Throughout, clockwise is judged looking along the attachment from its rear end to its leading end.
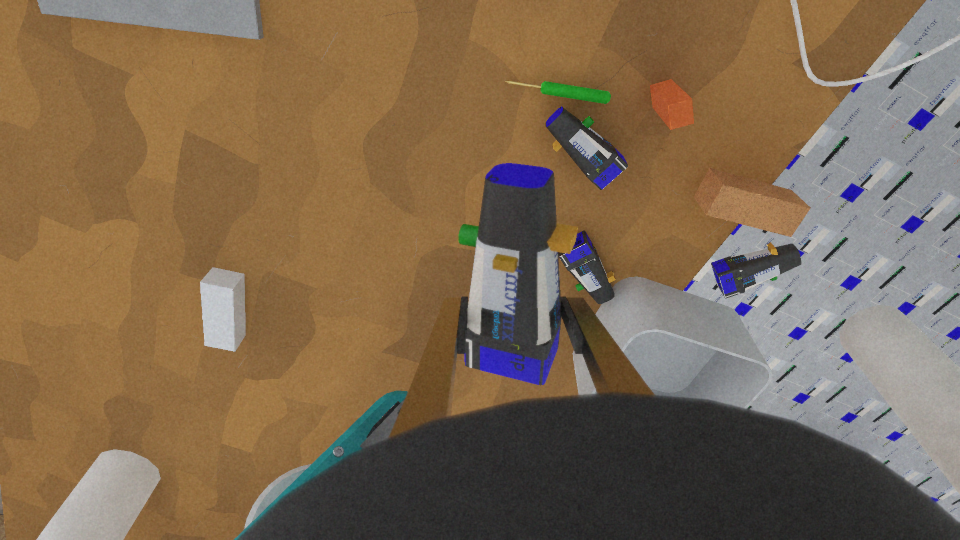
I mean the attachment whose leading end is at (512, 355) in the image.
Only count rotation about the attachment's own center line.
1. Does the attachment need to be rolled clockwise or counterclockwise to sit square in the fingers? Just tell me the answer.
counterclockwise

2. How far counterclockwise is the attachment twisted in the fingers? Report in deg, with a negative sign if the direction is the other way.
-20
